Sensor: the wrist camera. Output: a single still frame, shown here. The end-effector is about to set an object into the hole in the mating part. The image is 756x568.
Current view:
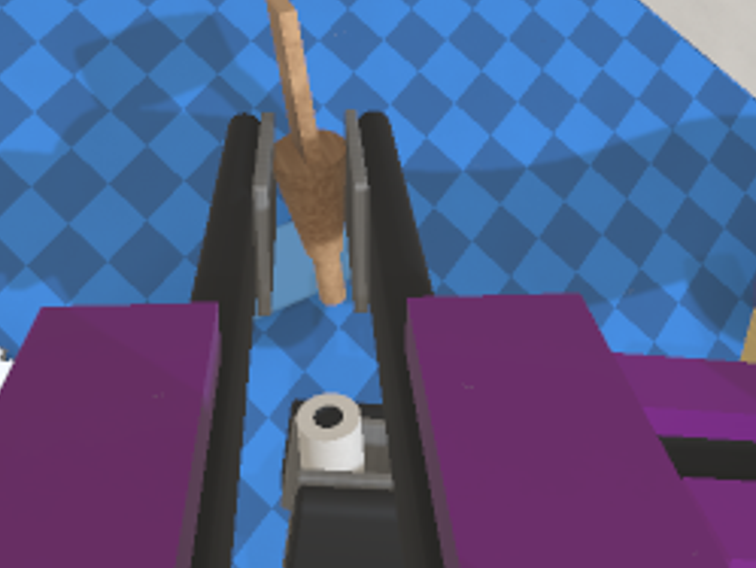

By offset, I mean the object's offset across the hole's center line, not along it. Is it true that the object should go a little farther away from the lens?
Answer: No

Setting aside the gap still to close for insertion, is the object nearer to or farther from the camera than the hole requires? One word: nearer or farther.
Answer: farther

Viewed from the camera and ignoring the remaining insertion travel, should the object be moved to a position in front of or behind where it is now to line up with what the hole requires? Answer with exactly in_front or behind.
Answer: in_front

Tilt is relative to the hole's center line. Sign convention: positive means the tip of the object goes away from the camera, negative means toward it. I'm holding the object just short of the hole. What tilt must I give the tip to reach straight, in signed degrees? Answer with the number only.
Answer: -5

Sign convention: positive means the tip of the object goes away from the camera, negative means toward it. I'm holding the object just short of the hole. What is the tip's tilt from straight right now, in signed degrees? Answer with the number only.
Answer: 5

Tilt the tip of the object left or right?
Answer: Left

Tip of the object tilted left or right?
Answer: Right

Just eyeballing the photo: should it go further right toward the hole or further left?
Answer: It should go further left.

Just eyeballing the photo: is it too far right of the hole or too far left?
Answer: It's too far right.
